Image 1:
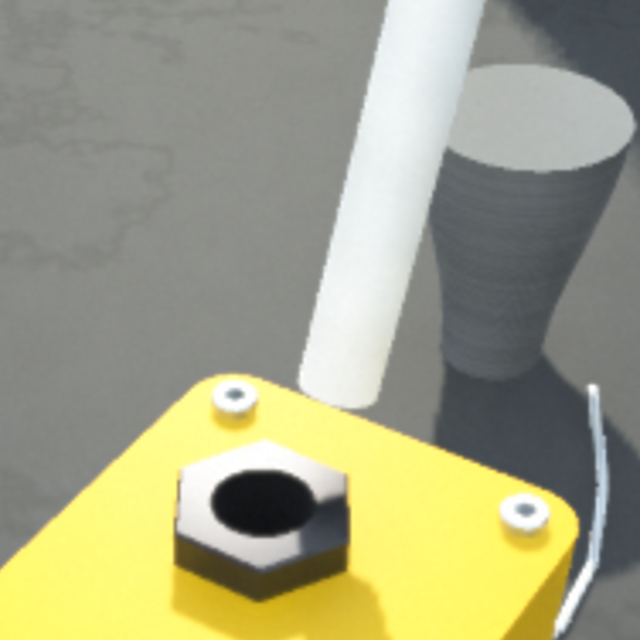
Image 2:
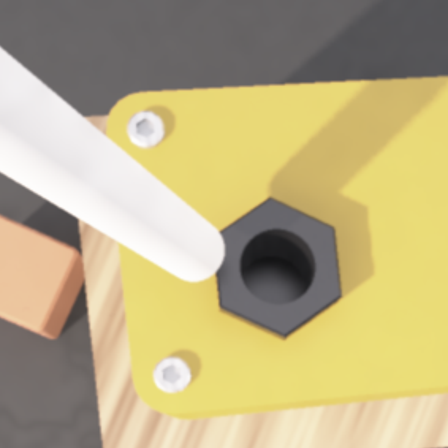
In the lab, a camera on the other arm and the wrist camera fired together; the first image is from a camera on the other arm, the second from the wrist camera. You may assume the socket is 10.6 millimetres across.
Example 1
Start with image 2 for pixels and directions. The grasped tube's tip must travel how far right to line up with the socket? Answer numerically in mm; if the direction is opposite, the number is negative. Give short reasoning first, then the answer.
Tip at (194, 250), socket at (277, 266)
Gap along the axis ≈ 7.5 mm
Pushed straight in, it lands at (196, 260)
Its miss has a component of 81.2 px left
Scale that way ≈ 7.31 px/mm
Offset = 81.2 / 7.31 = 11.1 mm
=> 11.1
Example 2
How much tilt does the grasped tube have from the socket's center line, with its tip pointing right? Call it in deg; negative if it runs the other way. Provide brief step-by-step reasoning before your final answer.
Tip at (194, 250)
30 mm back along its center line: (105, 187)
If it were straight, that would be at (182, 195)
The difference has a component of 78.0 px left
At about 10.19 px/mm, that's 78.0 / 10.19 = 7.7 mm
Its top leans asin(7.7 / 30) = 15° that way, so its tip points right
=> 15
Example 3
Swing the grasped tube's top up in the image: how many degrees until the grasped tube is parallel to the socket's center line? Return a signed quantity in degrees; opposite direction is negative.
-1
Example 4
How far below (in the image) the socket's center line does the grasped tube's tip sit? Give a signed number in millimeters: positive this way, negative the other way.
-0.5
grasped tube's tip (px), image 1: (337, 388)
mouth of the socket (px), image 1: (262, 502)
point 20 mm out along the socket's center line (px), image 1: (269, 332)
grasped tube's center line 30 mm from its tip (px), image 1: (416, 81)
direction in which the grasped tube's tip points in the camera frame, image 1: [-0.18, 0.78, 0.60]
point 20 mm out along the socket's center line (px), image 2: (284, 237)
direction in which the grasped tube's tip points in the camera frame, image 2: [0.10, 0.04, 0.99]
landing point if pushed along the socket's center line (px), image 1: (333, 448)
